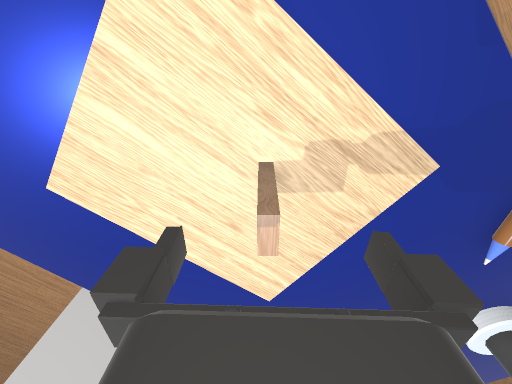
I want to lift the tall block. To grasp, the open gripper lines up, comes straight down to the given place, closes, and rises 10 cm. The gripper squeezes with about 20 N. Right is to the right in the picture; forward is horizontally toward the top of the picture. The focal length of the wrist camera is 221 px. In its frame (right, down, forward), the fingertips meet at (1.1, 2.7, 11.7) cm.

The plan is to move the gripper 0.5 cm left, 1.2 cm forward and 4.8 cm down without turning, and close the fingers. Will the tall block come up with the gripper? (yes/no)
no

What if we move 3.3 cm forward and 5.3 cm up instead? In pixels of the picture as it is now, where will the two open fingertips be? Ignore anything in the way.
(100, 278) and (491, 289)

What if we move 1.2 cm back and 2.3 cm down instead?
(198, 230) and (348, 234)

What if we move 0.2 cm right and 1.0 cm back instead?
(191, 254) and (367, 258)

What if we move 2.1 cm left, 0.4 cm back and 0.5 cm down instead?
(150, 238) and (323, 242)

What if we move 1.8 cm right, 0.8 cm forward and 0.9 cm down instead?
(220, 217) and (398, 221)

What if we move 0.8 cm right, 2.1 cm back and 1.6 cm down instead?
(209, 248) and (362, 252)

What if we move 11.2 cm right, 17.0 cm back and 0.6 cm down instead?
(336, 378) and (442, 381)

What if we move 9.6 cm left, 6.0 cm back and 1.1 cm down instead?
(69, 291) and (204, 295)
